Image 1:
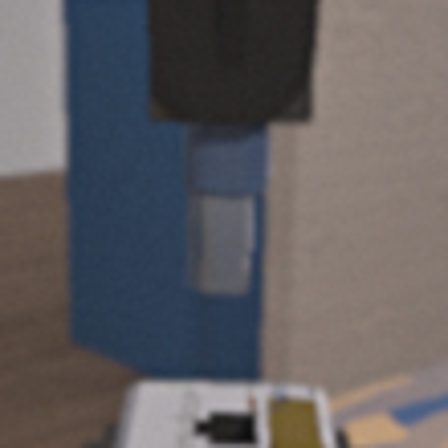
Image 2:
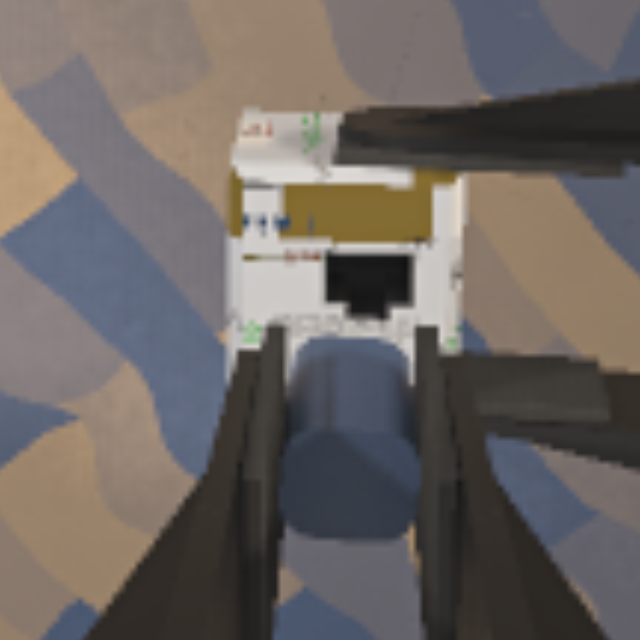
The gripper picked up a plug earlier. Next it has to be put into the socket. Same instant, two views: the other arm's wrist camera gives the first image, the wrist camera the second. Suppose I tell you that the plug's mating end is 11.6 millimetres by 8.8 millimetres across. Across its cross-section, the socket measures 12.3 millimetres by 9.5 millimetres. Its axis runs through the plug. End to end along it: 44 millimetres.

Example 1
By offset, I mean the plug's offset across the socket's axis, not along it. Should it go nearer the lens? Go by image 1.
Yes

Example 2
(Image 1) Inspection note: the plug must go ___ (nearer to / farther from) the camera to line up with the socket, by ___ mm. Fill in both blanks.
Nearer to, 3 mm

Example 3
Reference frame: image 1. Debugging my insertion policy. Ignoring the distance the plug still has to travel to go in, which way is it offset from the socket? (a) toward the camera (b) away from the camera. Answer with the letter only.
b

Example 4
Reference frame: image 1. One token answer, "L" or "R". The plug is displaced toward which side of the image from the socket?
L

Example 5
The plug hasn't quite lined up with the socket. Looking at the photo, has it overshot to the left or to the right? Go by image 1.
It has overshot to the left.

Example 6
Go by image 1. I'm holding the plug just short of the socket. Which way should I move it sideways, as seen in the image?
Right.
